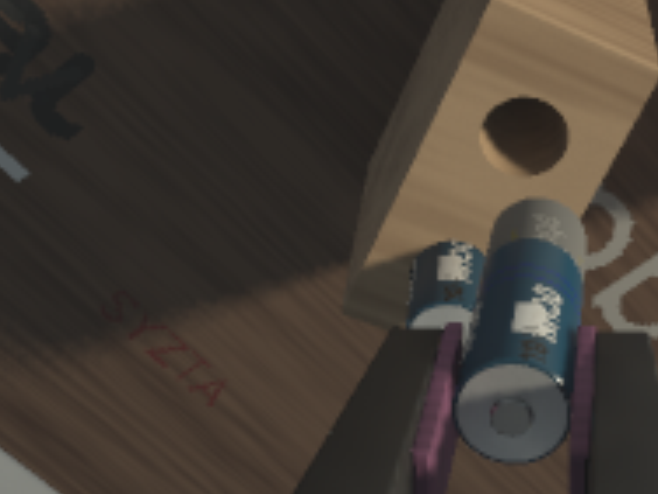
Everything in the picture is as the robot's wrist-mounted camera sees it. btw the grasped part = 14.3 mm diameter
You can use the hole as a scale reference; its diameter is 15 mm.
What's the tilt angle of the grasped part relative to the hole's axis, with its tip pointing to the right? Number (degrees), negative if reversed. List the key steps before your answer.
Tip at [538, 241]
50 mm back along its center line: [512, 413]
If it were straight, that would be at [545, 458]
The difference has a component of 32.1 px to the left
At about 8.57 px/mm, that's 32.1 / 8.57 = 3.7 mm
Its rear end leans asin(3.7 / 50) = 4° that way, so its tip points to the right
So: 4
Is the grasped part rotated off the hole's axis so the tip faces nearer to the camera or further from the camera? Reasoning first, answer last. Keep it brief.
Tip at [538, 241]
50 mm back along its center line: [512, 413]
If it were straight, that would be at [545, 458]
The difference has a component of 42.9 px nearer to the camera
At about 6.72 px/mm, that's 42.9 / 6.72 = 6.4 mm
Its rear end leans asin(6.4 / 50) = 7° that way, so its tip points further from the camera
So: further
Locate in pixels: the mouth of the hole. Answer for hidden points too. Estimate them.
[524, 137]
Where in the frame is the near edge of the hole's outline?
[523, 96]
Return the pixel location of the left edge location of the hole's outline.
[479, 138]
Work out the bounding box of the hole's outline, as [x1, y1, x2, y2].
[479, 96, 568, 176]
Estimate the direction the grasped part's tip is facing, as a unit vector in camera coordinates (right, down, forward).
[0.04, -0.41, 0.91]
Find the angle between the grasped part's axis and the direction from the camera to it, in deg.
24°
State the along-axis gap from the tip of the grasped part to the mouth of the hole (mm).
32.6 mm
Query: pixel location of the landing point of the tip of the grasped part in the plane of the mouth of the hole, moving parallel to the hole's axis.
[535, 142]
